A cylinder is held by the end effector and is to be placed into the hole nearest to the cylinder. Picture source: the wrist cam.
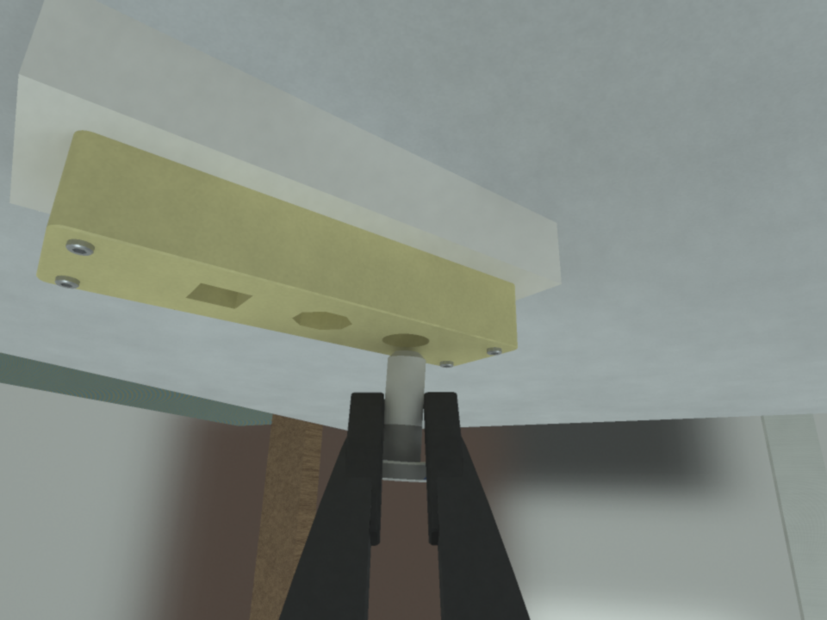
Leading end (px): (407, 352)
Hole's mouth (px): (405, 340)
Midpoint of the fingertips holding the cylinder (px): (404, 399)
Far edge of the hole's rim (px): (405, 347)
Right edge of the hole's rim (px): (429, 341)
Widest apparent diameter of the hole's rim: 47 px
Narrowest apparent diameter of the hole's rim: 13 px
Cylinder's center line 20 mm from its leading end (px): (402, 425)
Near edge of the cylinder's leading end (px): (407, 350)
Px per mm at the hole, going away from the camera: 1.0
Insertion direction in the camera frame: [0.03, -0.94, 0.34]
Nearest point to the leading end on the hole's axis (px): (405, 347)
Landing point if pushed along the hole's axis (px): (407, 346)
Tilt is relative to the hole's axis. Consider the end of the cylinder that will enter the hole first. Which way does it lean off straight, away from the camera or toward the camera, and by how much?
Toward the camera, 5°
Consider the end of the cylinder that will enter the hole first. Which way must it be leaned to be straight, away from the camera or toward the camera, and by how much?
Away from the camera, 5°
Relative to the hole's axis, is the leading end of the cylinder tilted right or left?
Right
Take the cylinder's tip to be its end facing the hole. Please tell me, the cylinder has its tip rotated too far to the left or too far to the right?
Too far to the right.
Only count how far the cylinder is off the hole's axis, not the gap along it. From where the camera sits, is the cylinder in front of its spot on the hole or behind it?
behind
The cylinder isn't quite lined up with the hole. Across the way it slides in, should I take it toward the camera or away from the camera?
toward
